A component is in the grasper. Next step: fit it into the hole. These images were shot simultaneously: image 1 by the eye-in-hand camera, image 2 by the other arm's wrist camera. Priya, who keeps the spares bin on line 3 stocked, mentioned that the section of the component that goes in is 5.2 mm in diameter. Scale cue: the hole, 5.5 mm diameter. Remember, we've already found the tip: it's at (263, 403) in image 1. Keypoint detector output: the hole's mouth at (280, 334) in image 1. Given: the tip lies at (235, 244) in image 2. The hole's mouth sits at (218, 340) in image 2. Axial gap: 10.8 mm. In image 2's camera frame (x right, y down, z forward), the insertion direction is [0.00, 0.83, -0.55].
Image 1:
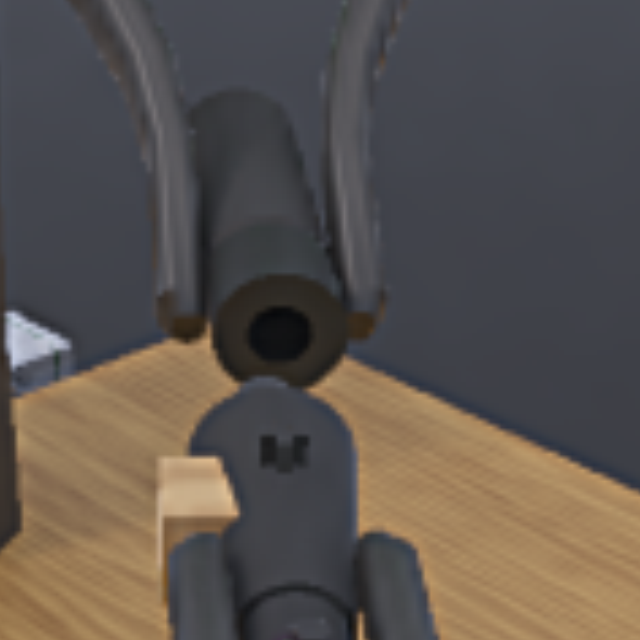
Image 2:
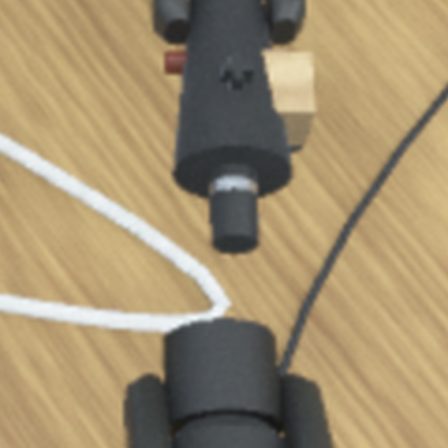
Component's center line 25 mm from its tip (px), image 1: (288, 587)
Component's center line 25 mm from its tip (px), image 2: (227, 44)
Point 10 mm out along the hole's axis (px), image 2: (212, 250)
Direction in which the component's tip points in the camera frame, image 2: [-0.04, 0.83, -0.55]
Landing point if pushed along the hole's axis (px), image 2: (242, 341)
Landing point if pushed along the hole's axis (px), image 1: (250, 337)
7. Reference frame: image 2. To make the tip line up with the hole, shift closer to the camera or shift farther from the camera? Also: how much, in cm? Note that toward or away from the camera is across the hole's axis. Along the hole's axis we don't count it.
Closer, 0.05 cm
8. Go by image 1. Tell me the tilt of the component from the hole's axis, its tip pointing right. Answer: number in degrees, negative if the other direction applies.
2.1
